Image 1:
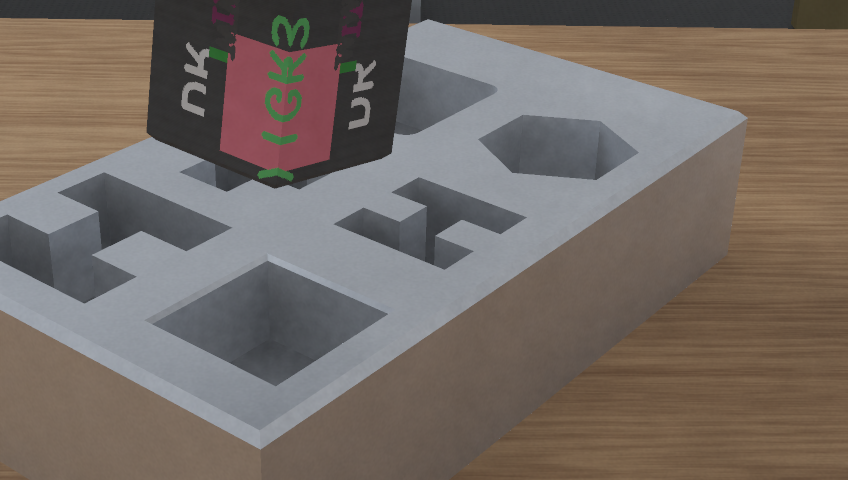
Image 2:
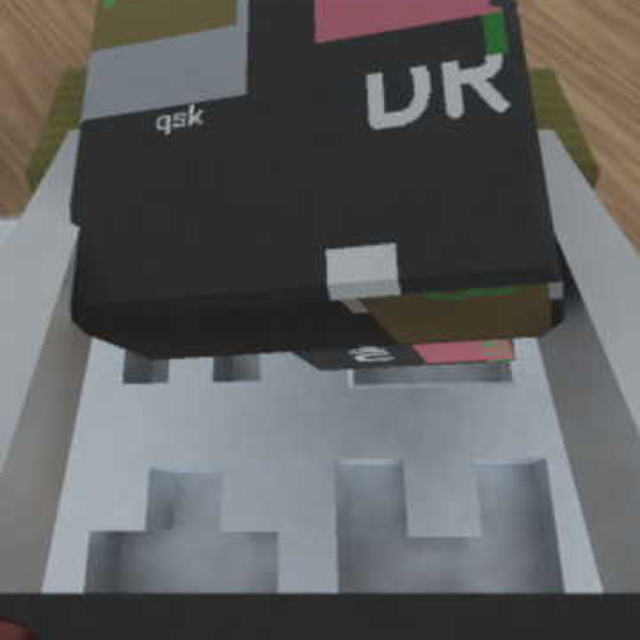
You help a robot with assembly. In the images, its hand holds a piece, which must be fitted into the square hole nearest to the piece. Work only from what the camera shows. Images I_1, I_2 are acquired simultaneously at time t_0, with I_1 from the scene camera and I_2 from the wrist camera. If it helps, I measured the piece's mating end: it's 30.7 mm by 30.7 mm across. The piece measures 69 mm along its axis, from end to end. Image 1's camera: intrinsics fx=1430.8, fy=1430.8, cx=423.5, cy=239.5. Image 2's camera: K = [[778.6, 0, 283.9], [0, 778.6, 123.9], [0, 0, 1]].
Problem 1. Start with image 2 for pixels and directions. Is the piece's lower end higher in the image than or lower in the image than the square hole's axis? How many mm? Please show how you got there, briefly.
Lower end at (409, 273), square hole at (425, 303)
Gap along the axis ≈ 31.9 mm
Pushed straight in, it lands at (409, 316)
Its miss has a component of 12.0 px down in the image
Scale that way ≈ 4.91 px/mm
Offset = 12.0 / 4.91 = 2.4 mm
=> Lower, 2.4 mm
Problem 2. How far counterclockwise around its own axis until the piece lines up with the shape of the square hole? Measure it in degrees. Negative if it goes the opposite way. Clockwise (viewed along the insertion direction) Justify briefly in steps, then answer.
Across its lower end, its midline runs from (327, 280) to (495, 265)
Matched to the square hole, that would run from (327, 280) to (495, 265)
So it's rolled about 0°
=> 0
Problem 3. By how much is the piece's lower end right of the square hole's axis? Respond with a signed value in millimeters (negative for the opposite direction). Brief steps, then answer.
Lower end at (409, 273), square hole at (425, 303)
Gap along the axis ≈ 31.9 mm
Pushed straight in, it lands at (409, 316)
Its miss has a component of 16.9 px left
Scale that way ≈ 4.95 px/mm
Offset = 16.9 / 4.95 = 3.4 mm
=> -3.4
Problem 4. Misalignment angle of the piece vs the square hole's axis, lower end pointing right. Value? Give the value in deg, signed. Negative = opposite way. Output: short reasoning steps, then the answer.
Lower end at (409, 273)
50 mm back along its center line: (334, 153)
If it were straight, that would be at (407, 148)
The difference has a component of 74.3 px left
At about 8.96 px/mm, that's 74.3 / 8.96 = 8.3 mm
Its rear end leans asin(8.3 / 50) = 10° that way, so its lower end points right
=> 10
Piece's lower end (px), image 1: (270, 149)
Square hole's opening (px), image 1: (271, 314)
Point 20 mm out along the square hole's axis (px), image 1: (268, 219)
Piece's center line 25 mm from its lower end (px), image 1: (284, 11)
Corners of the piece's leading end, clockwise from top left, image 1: (155, 139), (266, 115), (381, 158), (274, 188)
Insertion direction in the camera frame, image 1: [-0.03, 0.87, 0.48]
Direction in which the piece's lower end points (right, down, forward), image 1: [-0.13, 0.92, 0.36]
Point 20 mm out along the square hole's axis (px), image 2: (427, 277)
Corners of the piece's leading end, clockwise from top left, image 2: (326, 203), (485, 185), (507, 354), (329, 364)
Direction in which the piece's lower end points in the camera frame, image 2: [0.31, 0.43, 0.85]
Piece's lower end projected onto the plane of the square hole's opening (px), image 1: (274, 303)
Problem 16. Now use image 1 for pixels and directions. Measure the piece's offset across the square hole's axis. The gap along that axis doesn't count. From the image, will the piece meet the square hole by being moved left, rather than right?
Yes
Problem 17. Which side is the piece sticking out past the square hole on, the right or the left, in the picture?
right
